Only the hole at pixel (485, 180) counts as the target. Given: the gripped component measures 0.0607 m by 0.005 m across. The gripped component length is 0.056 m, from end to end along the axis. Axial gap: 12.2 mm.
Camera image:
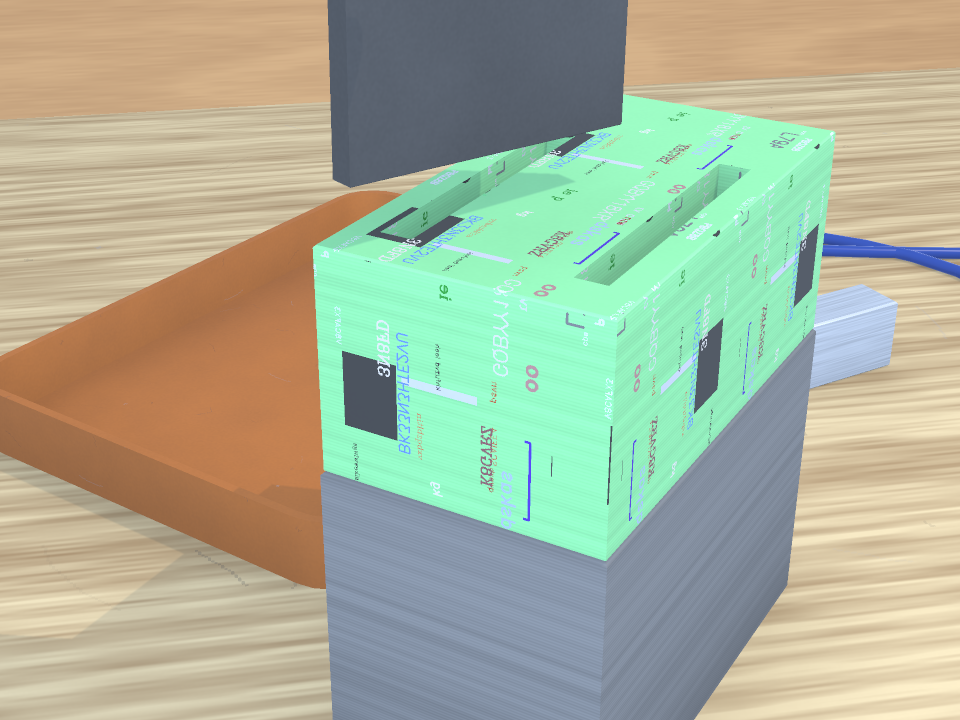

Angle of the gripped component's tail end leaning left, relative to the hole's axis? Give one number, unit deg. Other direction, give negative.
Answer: 0

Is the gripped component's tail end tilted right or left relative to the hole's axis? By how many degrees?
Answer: 0°

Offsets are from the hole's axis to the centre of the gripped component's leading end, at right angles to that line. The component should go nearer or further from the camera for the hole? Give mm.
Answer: Further, 18 mm.

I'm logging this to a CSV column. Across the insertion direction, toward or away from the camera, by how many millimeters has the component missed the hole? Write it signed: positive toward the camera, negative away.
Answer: 18

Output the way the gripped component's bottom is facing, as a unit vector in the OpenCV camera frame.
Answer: [-0.01, 0.91, 0.42]

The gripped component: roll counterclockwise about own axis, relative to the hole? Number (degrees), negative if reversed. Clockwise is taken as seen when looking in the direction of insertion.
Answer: -21

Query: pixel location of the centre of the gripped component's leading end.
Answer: (485, 151)

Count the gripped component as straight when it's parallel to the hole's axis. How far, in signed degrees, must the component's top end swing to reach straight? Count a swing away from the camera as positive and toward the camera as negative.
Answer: -2°

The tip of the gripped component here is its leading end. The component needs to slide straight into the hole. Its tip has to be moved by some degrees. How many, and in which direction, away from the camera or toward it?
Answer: 2 degrees, away from the camera.

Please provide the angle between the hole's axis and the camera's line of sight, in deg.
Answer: 69°

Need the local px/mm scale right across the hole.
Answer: 5.3

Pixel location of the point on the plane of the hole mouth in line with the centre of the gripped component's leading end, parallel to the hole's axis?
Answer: (485, 215)

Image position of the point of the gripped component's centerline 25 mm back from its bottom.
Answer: (487, 8)
